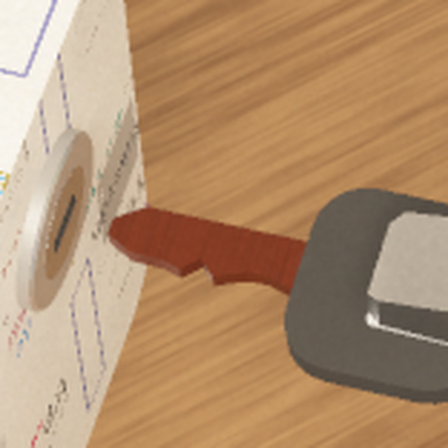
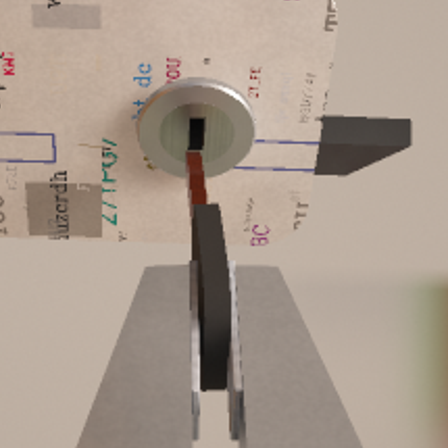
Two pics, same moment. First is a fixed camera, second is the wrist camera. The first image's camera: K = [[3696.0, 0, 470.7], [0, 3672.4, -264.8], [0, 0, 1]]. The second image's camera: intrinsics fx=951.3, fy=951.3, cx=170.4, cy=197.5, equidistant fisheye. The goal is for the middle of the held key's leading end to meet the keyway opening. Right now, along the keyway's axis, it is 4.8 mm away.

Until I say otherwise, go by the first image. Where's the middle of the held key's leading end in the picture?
[111, 230]

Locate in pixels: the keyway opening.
[64, 222]

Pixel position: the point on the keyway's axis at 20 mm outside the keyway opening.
[249, 269]

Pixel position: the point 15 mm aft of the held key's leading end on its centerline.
[249, 261]

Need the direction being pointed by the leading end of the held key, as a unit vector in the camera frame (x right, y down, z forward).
[-0.96, -0.19, 0.19]

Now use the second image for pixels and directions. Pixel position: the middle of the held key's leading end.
[192, 155]

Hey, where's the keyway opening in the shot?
[196, 133]

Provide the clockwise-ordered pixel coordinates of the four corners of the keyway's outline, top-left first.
[189, 117], [205, 117], [203, 150], [187, 149]

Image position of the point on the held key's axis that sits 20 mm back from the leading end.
[202, 241]

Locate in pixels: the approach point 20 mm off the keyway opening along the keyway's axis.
[199, 215]

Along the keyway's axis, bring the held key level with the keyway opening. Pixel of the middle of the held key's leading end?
[191, 137]

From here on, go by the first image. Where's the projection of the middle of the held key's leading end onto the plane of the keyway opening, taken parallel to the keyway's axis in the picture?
[67, 219]

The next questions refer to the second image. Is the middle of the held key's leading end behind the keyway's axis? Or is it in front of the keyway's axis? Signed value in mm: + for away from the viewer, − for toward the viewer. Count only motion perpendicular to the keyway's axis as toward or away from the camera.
0.7

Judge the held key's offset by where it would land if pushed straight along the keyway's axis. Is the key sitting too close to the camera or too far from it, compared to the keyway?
Too far

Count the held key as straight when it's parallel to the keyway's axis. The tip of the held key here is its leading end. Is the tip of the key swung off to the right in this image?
No.

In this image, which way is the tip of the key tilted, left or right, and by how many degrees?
Left, 3.2 degrees

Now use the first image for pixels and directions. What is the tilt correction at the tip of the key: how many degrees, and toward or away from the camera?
2.8° toward the camera
